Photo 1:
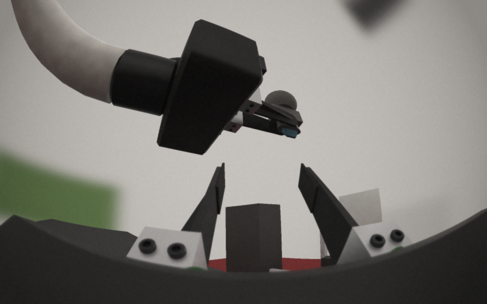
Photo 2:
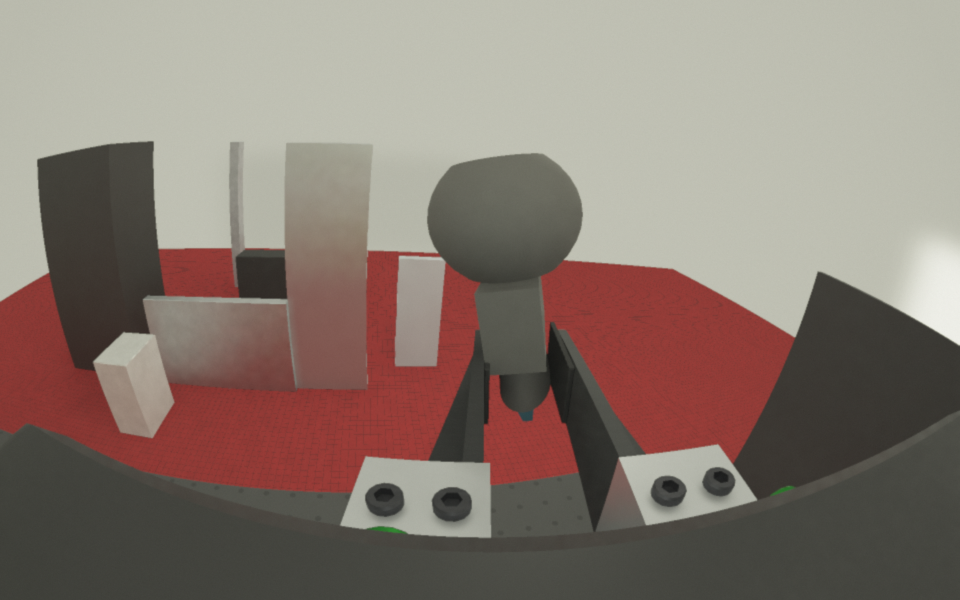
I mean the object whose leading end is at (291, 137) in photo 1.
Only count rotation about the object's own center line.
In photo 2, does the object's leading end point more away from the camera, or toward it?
away
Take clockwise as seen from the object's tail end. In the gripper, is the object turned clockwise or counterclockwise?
clockwise
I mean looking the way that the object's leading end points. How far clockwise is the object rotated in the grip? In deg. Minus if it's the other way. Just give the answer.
7.8
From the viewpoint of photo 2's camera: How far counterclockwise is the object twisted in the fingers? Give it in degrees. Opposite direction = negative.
-7.8
